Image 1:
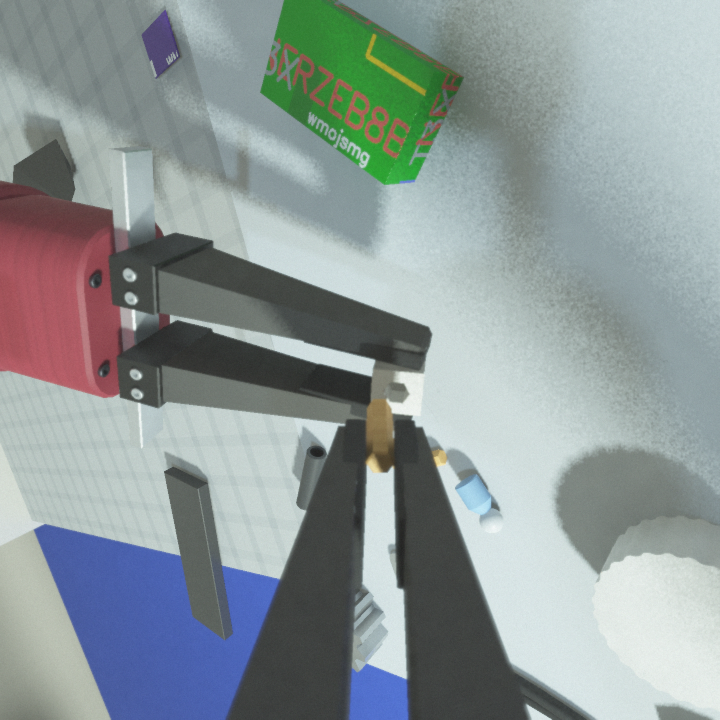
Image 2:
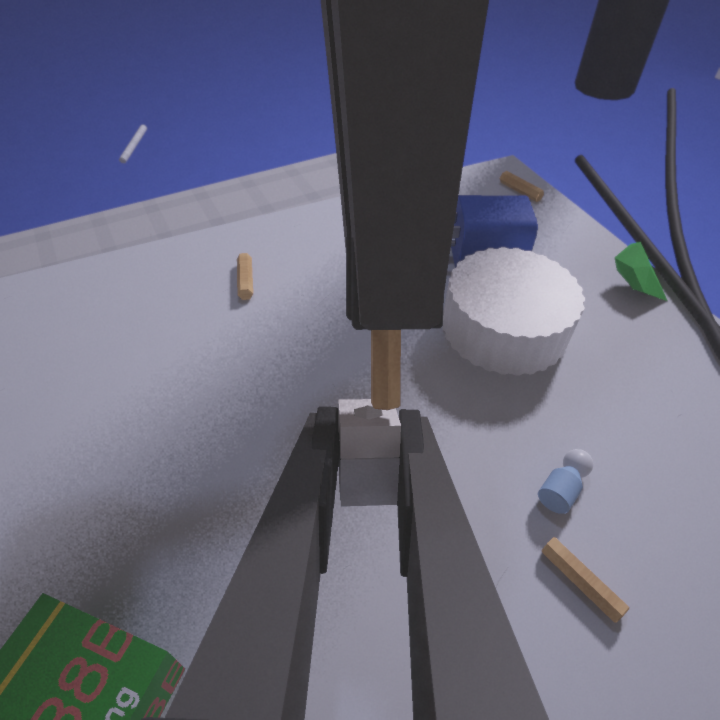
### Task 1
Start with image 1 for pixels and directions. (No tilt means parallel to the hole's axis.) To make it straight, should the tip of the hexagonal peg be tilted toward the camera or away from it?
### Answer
The tip should be tilted 2° toward the camera.
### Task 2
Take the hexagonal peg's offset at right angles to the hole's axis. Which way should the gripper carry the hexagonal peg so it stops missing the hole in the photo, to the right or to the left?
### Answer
It should carry it to the right.
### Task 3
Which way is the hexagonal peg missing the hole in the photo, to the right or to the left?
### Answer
It's missing it to the left.
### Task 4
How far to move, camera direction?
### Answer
5 mm toward the camera.
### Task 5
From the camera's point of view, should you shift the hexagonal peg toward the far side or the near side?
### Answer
The near side
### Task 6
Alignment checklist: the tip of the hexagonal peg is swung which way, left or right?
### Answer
left
